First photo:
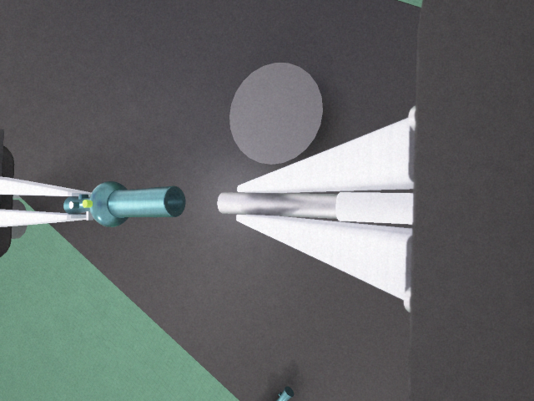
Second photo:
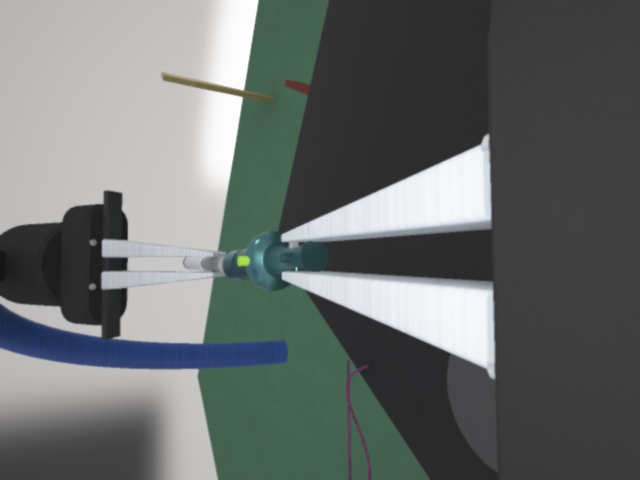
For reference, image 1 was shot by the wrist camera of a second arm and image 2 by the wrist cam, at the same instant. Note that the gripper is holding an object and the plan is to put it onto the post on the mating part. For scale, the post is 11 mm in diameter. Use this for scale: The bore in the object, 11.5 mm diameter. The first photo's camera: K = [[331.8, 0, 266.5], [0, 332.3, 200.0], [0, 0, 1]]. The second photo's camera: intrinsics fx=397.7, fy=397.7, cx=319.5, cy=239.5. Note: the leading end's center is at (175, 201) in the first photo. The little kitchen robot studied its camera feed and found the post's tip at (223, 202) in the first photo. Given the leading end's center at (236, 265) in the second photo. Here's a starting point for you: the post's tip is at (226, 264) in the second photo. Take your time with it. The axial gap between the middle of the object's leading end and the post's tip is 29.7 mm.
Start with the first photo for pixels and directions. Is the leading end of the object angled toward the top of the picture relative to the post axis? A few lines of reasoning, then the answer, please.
Leading end at (175, 201)
50 mm back along its center line: (114, 204)
If it were straight, that would be at (109, 199)
The difference has a component of 4.4 px toward the bottom of the picture
At about 1.62 px/mm, that's 4.4 / 1.62 = 2.7 mm
Its back end leans asin(2.7 / 50) = 3° that way, so its leading end points toward the top of the picture
So: yes

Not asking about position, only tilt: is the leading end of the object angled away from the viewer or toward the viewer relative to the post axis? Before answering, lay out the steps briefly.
Leading end at (175, 201)
50 mm back along its center line: (114, 204)
If it were straight, that would be at (109, 199)
The difference has a component of 4.6 px away from the viewer
At about 1.35 px/mm, that's 4.6 / 1.35 = 3.4 mm
Its back end leans asin(3.4 / 50) = 4° that way, so its leading end points toward the viewer
So: toward

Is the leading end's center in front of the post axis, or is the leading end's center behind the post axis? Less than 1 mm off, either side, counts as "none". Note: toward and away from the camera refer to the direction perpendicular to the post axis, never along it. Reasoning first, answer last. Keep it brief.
The first photo: leading end at (175, 201), post at (223, 202)
The second photo: leading end at (236, 265), post at (226, 264)
Let g be the gap along the axis, d the offset away from the first photo's camera, and s the offset downward in the first photo
s ≈ 0.1 mm
In the first photo it looks 26.1 mm out along the axis: 0.85 g - 0.52 d = 26.1
In the second photo it looks 5.7 mm out along the axis: 0.24 g + 0.97 d - 0.07 s = 5.7
Solving: g = 29.8 mm, d = -1.5 mm
So: in front
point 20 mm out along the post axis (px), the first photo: (191, 201)
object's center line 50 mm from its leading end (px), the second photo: (271, 261)
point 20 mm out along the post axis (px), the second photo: (234, 265)
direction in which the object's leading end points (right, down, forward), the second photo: [-0.52, 0.09, 0.85]
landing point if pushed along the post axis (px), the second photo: (224, 264)
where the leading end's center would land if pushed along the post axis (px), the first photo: (221, 203)

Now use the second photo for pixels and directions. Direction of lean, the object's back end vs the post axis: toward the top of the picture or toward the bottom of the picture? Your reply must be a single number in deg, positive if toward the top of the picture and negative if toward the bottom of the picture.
3
